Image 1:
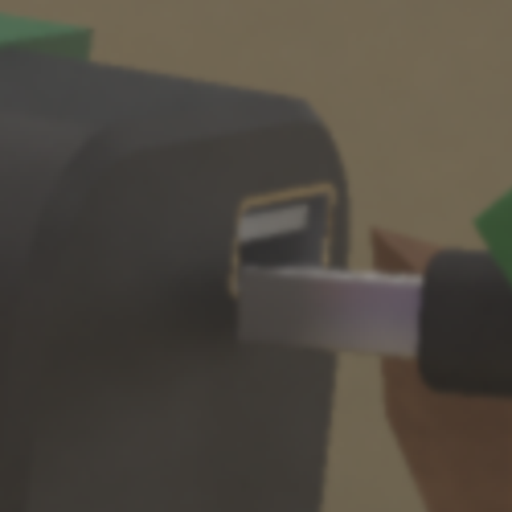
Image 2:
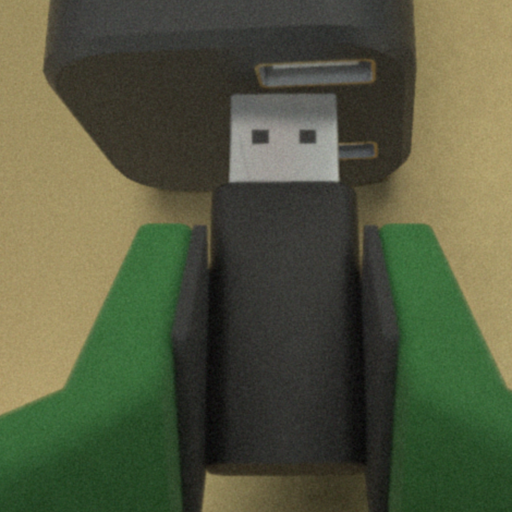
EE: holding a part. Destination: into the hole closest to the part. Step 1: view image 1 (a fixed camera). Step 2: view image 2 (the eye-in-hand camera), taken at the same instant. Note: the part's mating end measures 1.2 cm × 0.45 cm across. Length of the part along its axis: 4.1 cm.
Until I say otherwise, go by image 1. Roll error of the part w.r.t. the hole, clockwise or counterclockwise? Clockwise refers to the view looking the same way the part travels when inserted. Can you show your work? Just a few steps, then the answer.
Across its leading end, its midline runs from (275, 344) to (279, 267)
Matched to the hole, that would run from (277, 343) to (278, 267)
So it's rolled about 6° clockwise
Answer: clockwise
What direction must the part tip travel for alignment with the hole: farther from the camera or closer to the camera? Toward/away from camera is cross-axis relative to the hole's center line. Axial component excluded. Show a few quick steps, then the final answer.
Image 1: leading end at (277, 305), hole at (282, 240)
Image 2: leading end at (283, 103), hole at (315, 73)
Let g be the gap along the axis, d the offset away from image 1's camera, and s the offset downward in image 1
s ≈ 3.9 mm
In image 1 it looks 0.4 mm out along the axis: 0.91 g + 0.4 d = 0.4
In image 2 it looks -3.8 mm across the axis (right is positive): 0.99 d - 0.1 s = -3.8
Solving: g = 2.0 mm, d = -3.4 mm
Answer: farther
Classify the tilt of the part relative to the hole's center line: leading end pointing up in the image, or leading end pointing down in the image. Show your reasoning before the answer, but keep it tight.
Leading end at (277, 305)
10 mm back along its center line: (435, 318)
If it were straight, that would be at (433, 335)
The difference has a component of 17.1 px up in the image
At about 17.18 px/mm, that's 17.1 / 17.18 = 1.0 mm
Its rear end leans asin(1.0 / 10) = 6° that way, so its leading end points down in the image
Answer: down
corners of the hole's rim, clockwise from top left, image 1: (241, 207), (331, 189), (322, 272), (232, 292)
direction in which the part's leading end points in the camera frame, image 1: [-0.86, -0.02, 0.51]
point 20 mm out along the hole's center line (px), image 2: (318, 243)
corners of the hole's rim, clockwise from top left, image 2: (257, 65), (371, 60), (372, 81), (263, 86)
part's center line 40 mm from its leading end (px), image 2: (286, 455)
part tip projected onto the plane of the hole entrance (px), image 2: (283, 87)
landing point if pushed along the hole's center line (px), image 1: (247, 300)
